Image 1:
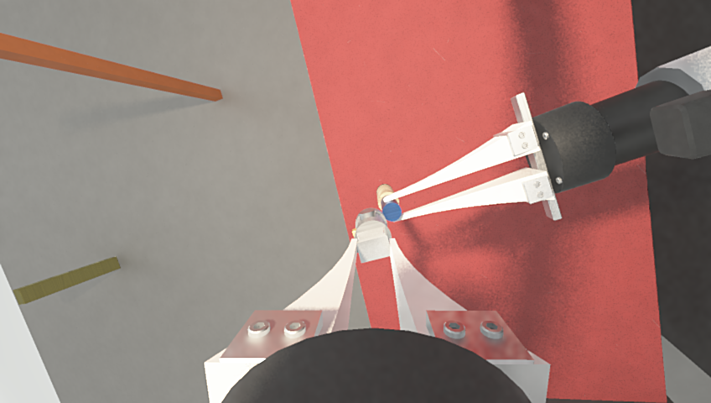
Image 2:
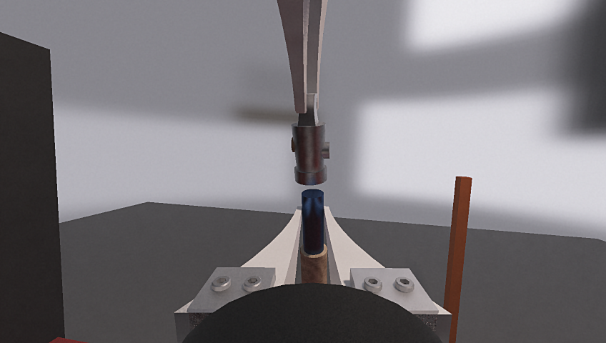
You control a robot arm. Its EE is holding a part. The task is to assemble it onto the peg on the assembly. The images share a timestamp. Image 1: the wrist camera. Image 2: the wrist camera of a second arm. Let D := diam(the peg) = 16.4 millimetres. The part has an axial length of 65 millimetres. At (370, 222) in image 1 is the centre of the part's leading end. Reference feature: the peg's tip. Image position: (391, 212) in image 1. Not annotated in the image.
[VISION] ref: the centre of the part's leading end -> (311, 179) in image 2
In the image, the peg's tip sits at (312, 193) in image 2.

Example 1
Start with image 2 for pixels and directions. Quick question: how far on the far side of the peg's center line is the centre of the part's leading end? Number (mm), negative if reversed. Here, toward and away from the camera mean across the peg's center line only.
19.7
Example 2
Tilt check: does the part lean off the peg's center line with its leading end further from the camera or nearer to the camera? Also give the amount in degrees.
Further, 1.6°
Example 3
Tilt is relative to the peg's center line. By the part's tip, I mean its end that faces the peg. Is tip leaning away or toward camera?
away
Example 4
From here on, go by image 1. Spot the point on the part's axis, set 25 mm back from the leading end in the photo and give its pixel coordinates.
(371, 230)
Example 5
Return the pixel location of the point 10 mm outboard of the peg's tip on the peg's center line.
(392, 214)
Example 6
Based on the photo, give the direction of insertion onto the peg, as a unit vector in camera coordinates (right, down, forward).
[0.02, -0.16, 0.99]
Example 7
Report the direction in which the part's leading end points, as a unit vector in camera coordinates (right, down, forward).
[-0.01, -0.17, 0.98]
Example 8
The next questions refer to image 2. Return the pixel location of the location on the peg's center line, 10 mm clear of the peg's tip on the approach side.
(312, 180)
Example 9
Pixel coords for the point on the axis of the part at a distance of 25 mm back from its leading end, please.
(309, 149)
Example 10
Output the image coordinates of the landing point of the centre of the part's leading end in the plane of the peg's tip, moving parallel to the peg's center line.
(311, 183)
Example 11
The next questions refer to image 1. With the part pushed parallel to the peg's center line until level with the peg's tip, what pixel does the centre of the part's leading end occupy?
(370, 221)
